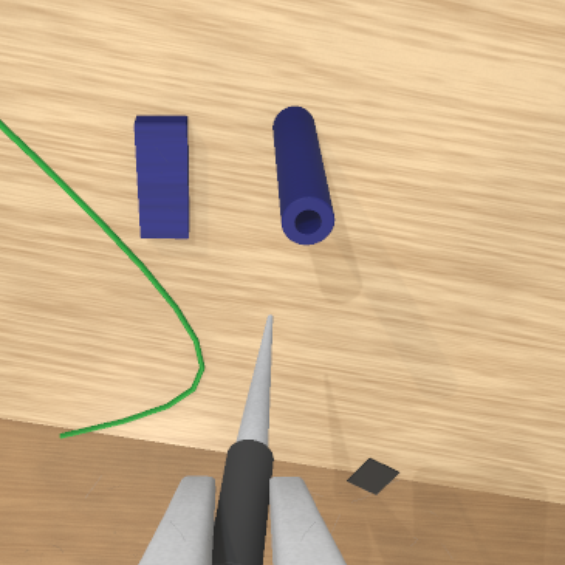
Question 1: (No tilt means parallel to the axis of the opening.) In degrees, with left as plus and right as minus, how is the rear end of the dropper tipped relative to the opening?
+5°
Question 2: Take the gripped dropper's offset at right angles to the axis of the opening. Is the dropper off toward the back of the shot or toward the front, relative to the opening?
Toward the back
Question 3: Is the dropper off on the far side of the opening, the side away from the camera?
Yes
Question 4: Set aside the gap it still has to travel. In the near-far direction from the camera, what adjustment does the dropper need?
Move it nearer the camera.
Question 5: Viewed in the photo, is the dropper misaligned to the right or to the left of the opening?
Left
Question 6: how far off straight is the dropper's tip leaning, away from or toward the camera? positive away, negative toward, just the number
+4°
